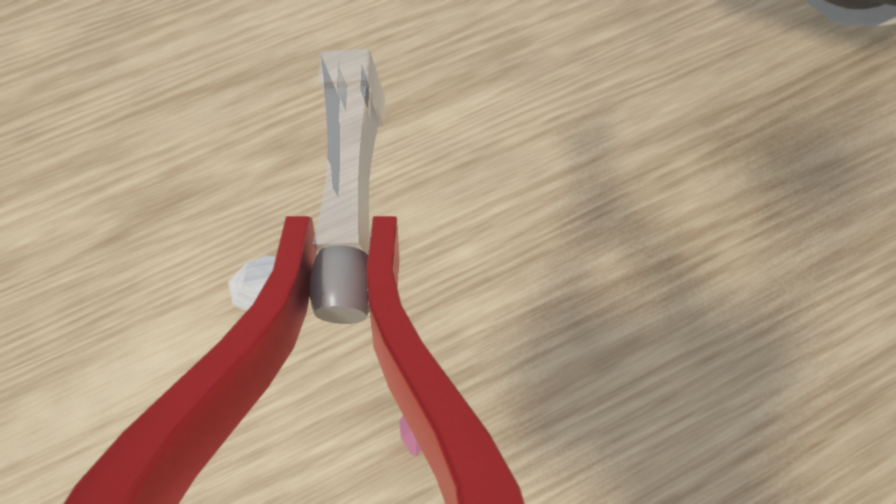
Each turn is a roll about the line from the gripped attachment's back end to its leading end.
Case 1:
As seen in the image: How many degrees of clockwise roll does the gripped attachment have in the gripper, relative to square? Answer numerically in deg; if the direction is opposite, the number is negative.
-6
